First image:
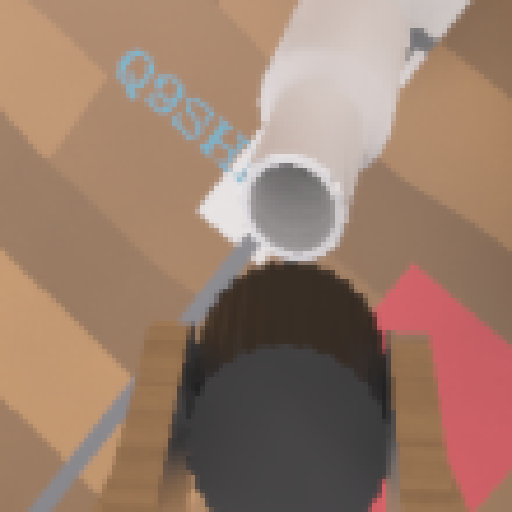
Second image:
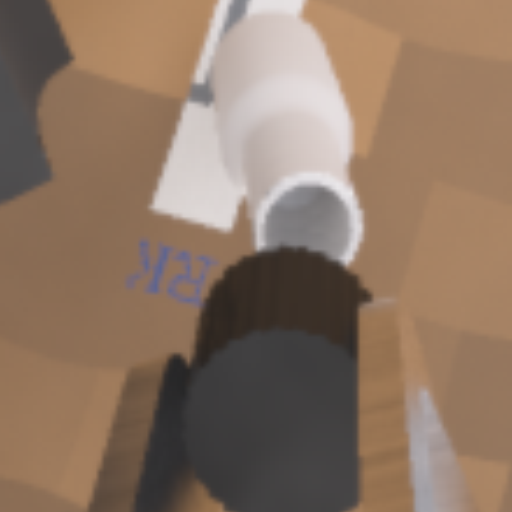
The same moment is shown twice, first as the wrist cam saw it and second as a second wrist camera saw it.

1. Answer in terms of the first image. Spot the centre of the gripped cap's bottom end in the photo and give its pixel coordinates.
[291, 352]
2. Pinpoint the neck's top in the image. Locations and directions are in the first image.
[291, 208]
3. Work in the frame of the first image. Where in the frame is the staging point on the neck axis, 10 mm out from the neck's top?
[273, 263]
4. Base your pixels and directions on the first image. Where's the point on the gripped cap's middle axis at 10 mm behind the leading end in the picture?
[287, 432]
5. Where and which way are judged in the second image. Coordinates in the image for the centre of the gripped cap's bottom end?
[289, 337]
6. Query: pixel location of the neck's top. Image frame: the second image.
[308, 229]
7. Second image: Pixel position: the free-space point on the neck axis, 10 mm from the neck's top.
[320, 280]
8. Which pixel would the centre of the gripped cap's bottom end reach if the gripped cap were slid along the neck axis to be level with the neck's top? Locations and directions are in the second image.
[270, 227]
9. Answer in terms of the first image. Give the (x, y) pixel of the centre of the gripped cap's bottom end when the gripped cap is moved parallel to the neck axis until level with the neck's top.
[326, 228]
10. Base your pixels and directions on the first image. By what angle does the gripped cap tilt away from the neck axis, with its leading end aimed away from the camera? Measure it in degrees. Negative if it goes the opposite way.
4
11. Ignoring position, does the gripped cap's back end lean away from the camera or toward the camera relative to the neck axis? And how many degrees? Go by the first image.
toward, 4°
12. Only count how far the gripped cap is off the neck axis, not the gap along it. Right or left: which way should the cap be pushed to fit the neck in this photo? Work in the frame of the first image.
It should be pushed to the left.
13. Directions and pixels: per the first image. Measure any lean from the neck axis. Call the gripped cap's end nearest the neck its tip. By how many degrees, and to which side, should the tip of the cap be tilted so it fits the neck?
9° to the right
